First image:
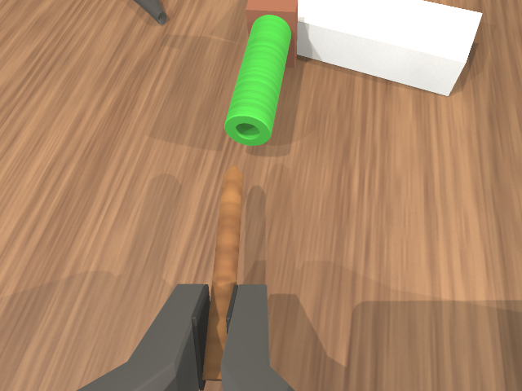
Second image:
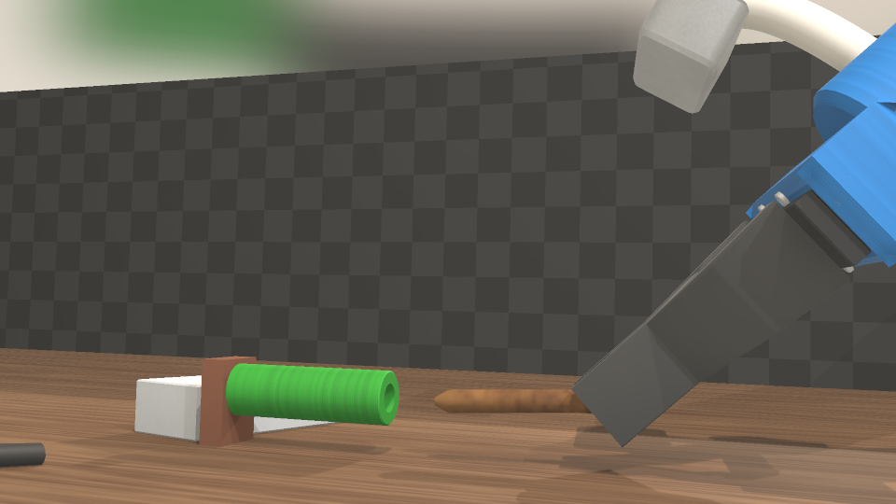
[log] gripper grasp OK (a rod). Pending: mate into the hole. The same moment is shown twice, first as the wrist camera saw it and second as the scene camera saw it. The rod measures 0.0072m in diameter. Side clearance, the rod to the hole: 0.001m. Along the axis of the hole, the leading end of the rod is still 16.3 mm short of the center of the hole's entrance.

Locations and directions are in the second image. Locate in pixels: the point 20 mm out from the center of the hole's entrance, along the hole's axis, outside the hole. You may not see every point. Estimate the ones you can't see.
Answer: (447, 401)

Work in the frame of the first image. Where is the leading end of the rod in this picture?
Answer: (234, 167)

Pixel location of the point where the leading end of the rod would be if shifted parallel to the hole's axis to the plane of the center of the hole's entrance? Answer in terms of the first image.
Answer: (243, 131)

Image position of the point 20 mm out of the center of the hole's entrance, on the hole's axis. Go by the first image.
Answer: (236, 176)

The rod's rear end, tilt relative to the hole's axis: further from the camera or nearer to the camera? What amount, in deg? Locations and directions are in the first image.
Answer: Nearer, 4°

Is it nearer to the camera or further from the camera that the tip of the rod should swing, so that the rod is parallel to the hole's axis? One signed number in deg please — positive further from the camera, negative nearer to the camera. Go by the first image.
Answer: -4

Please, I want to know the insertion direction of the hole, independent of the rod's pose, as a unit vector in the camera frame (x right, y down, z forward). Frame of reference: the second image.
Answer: [-0.95, 0.00, 0.32]

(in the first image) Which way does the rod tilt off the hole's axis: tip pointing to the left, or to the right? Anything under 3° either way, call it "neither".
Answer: Left

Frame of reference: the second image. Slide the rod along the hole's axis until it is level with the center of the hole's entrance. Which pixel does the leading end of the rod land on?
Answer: (387, 398)

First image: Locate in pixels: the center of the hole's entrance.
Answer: (247, 131)

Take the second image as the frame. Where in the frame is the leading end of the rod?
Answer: (435, 401)

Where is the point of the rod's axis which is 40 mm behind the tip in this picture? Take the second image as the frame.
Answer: (561, 401)

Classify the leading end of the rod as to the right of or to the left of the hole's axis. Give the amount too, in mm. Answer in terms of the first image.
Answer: Left, 2 mm

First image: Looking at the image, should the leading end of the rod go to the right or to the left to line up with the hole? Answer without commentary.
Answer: Right

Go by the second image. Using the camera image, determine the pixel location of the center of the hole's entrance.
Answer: (389, 398)

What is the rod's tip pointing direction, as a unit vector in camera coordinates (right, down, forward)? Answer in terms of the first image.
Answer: [0.03, -0.86, 0.51]

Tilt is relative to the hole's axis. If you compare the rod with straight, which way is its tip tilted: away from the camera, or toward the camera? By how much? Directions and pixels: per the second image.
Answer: Toward the camera, 8 degrees

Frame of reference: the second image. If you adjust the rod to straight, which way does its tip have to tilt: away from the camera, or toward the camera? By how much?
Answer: Away from the camera, 8 degrees
